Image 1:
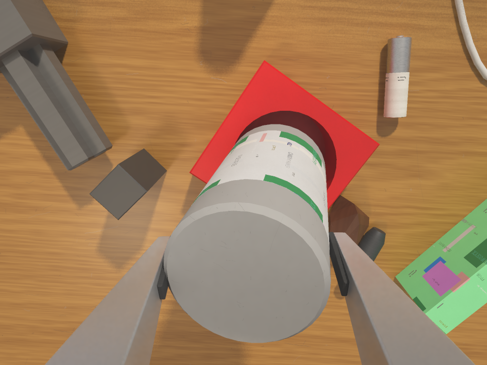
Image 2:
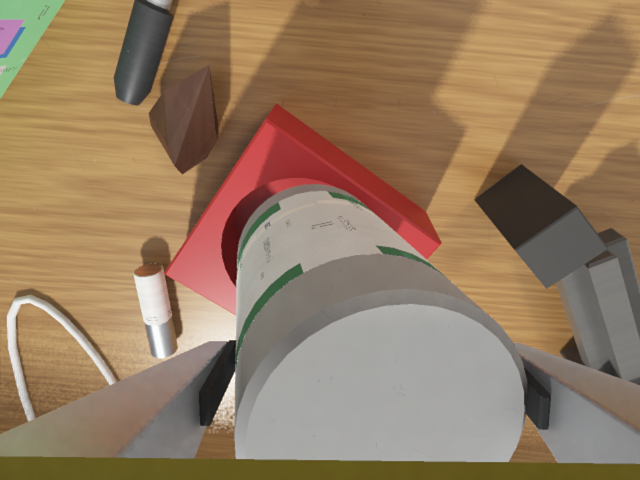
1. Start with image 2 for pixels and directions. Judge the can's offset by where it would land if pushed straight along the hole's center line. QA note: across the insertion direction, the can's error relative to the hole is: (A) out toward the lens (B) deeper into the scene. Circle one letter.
A
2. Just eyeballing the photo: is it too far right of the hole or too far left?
It's too far right.
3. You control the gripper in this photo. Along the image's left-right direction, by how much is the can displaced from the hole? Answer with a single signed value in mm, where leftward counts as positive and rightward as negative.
-5.1 mm
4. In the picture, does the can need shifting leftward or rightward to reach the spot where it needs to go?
It needs shifting leftward.
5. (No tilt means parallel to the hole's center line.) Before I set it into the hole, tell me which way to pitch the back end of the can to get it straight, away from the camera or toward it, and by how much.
Away from the camera by 9°
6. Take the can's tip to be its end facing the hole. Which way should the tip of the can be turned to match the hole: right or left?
Right
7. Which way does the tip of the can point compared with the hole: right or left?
Left
